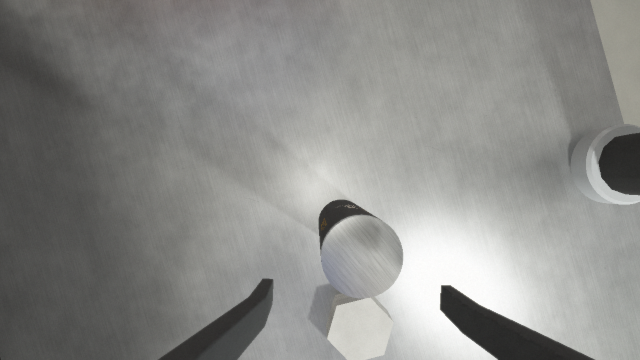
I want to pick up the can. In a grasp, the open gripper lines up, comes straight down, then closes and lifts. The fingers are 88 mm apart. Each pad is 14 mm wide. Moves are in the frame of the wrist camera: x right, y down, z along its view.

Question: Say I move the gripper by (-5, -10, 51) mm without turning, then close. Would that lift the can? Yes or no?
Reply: Yes
